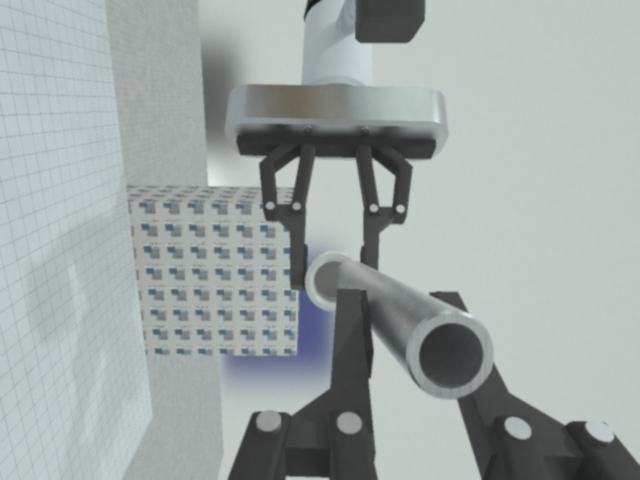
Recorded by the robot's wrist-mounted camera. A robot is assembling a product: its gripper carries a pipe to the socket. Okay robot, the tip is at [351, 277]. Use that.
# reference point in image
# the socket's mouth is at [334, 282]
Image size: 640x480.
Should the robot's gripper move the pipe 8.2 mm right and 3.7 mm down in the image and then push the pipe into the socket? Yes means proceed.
No. That move goes the wrong way. Tilt the pipe's rear end 5° left, pivoting on its tip. Shift the pipe 8.2 mm left and 3.7 mm down in the image. Then slide it straight in.
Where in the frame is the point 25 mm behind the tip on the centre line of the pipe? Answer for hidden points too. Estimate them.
[360, 284]
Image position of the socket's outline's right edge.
[355, 282]
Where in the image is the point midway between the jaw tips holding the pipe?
[396, 303]
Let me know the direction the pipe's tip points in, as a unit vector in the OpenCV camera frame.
[-0.07, -0.02, 1.00]
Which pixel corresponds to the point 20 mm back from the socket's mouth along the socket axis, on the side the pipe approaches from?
[335, 288]
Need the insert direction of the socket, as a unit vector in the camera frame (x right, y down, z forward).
[0.01, -0.02, 1.00]
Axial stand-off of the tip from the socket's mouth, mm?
Unclear from nearly end-on: roughly 0 to 23 mm. A side view would settle it.
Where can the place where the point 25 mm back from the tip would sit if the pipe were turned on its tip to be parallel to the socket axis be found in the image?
[355, 284]
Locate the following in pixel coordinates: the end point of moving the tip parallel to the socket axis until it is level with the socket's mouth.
[350, 275]
